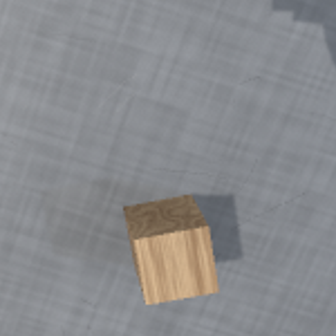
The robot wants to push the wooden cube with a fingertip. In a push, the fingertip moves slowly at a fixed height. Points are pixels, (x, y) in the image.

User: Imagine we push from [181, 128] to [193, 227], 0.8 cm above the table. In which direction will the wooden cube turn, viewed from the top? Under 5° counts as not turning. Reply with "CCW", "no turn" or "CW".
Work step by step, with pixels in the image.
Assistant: In the image, it goes mostly down.
The center of mass is at [169, 247]. Projected to the push's height, it's at [166, 241].
The push's line passes right of the center of mass.
Pushing down, right of the center of mass, turns it clockwise.
Answer: CW
